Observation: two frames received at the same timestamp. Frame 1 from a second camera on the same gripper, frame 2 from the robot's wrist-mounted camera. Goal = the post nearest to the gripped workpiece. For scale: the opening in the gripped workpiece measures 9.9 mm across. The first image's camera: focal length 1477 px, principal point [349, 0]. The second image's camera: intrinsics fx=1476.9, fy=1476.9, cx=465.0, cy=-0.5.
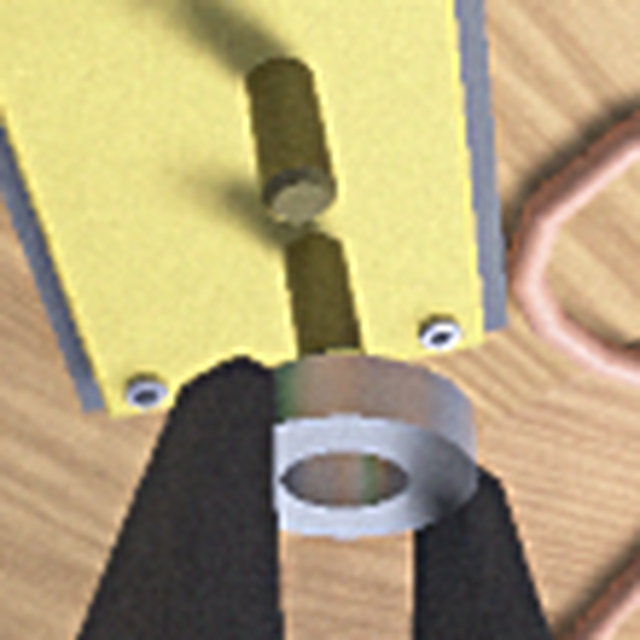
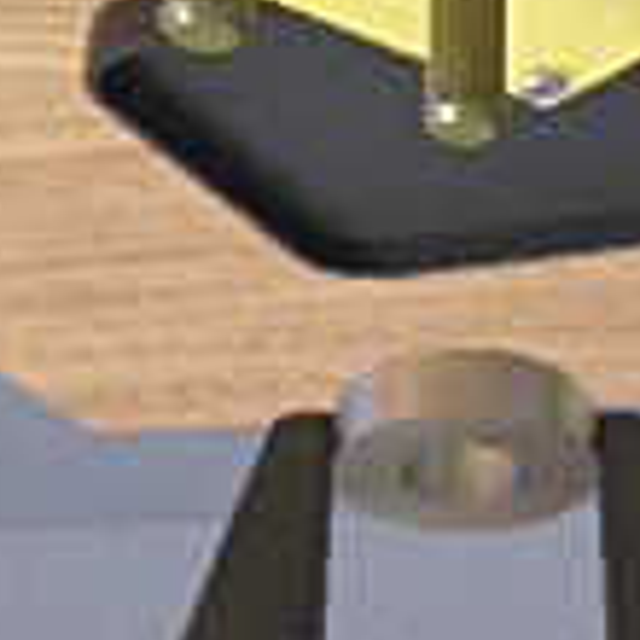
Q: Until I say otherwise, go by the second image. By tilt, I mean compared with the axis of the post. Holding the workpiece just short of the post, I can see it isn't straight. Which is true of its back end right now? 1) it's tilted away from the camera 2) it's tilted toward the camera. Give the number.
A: 2
